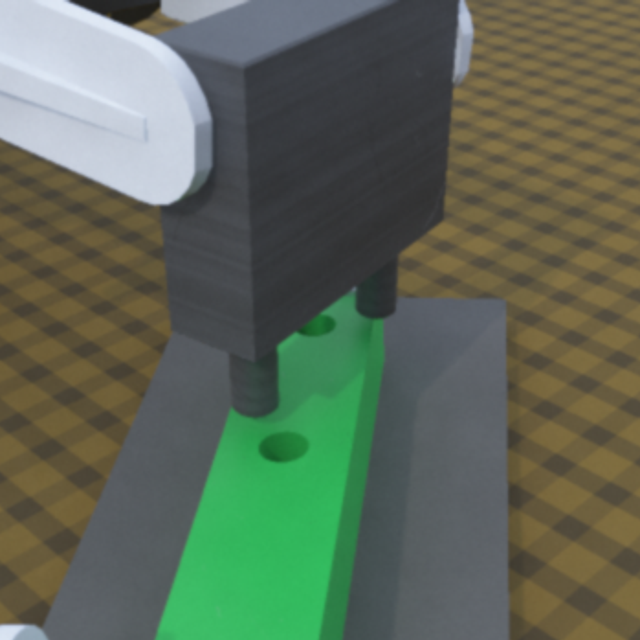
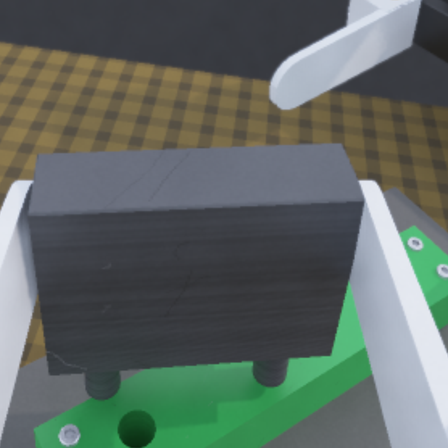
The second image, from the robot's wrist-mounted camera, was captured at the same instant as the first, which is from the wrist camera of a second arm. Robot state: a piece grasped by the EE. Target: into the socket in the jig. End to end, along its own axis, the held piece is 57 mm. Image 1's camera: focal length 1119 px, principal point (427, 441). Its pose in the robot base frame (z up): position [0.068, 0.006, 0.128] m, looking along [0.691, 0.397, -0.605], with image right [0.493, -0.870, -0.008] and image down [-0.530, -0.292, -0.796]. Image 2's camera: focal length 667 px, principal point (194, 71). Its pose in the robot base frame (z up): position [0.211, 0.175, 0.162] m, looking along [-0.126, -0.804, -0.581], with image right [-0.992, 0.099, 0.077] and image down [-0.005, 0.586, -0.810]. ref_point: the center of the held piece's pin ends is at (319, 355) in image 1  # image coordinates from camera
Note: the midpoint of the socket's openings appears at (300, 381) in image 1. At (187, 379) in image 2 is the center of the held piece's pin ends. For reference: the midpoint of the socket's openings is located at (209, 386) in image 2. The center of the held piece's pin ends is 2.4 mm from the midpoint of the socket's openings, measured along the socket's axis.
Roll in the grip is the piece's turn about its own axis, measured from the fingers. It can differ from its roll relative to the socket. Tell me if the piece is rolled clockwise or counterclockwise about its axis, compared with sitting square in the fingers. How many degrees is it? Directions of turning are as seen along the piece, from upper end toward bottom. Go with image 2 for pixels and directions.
6° counterclockwise

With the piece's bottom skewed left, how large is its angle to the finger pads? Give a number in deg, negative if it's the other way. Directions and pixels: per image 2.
2

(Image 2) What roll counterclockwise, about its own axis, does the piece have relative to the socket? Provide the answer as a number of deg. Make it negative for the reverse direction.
-27

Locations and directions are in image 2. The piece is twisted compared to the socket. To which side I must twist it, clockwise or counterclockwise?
Counterclockwise

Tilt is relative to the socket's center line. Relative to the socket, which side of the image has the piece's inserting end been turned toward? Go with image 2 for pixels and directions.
Right

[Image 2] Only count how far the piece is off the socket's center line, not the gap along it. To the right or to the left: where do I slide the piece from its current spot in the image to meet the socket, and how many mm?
To the right, 5 mm

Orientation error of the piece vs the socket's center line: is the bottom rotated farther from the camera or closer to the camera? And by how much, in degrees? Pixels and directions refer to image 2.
3° closer

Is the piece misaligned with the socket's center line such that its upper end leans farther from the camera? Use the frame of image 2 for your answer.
Yes
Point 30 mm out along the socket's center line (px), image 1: (284, 212)
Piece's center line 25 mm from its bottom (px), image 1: (319, 216)
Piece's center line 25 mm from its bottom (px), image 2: (191, 301)
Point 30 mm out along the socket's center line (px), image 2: (224, 301)
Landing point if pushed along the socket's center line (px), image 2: (186, 385)
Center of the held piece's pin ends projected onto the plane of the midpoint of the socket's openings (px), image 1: (320, 367)

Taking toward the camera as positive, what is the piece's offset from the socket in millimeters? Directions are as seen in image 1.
-4 mm

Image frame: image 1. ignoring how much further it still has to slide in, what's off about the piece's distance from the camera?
it's too far
